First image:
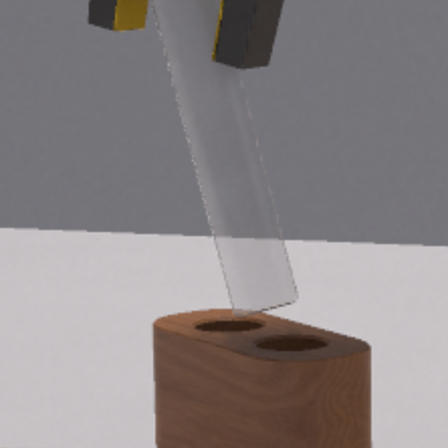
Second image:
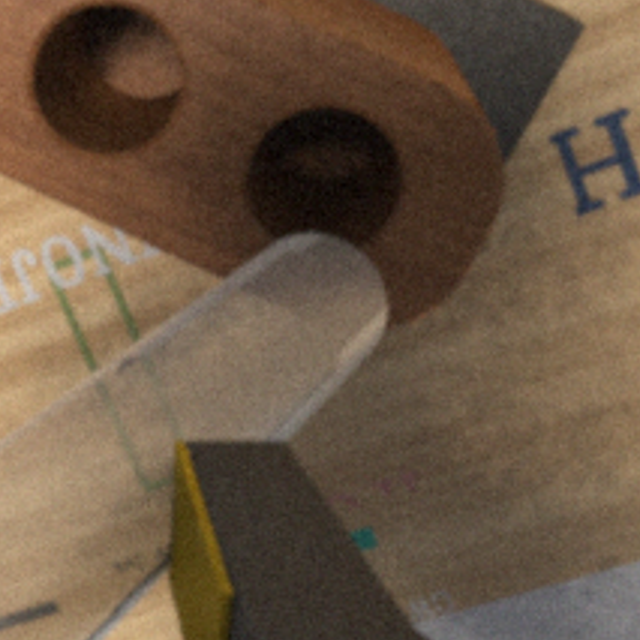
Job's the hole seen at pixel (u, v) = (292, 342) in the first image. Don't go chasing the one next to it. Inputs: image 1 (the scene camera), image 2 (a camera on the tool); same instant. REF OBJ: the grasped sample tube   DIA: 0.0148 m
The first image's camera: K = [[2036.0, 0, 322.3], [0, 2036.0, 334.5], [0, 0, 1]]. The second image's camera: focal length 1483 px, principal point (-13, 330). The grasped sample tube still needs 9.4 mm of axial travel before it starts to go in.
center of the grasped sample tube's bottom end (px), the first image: (267, 309)
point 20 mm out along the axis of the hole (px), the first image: (290, 254)
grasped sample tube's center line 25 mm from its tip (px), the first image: (238, 199)
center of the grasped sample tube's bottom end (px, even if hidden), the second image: (317, 301)
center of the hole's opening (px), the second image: (323, 183)
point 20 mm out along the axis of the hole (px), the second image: (322, 229)
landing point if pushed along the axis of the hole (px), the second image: (318, 275)
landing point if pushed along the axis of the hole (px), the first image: (268, 351)
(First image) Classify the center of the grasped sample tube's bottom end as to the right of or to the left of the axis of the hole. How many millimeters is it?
left, 5.4 mm
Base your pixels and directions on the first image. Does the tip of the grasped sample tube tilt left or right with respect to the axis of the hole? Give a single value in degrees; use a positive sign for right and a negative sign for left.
+14
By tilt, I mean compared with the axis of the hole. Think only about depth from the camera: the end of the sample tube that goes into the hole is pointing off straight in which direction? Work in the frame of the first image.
Toward the camera
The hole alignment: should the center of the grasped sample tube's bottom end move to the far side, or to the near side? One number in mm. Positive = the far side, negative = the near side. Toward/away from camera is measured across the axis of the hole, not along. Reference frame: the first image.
+8.8
